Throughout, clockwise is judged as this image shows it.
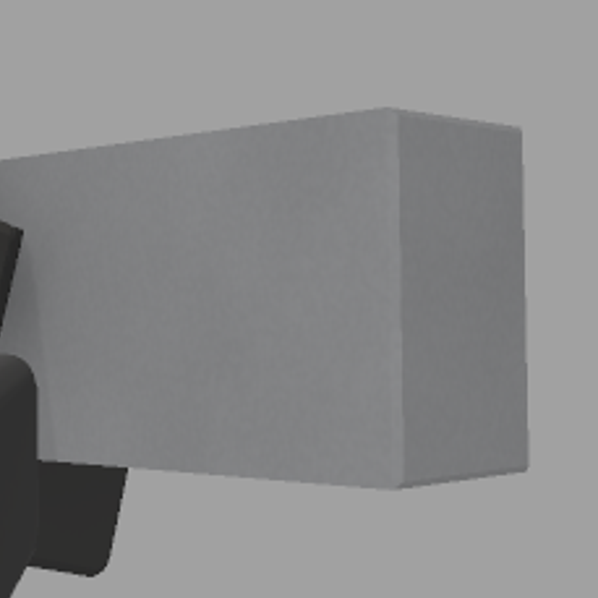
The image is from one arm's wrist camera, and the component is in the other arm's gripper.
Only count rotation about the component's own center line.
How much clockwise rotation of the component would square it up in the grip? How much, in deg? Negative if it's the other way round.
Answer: +16

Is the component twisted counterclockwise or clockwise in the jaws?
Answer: counterclockwise
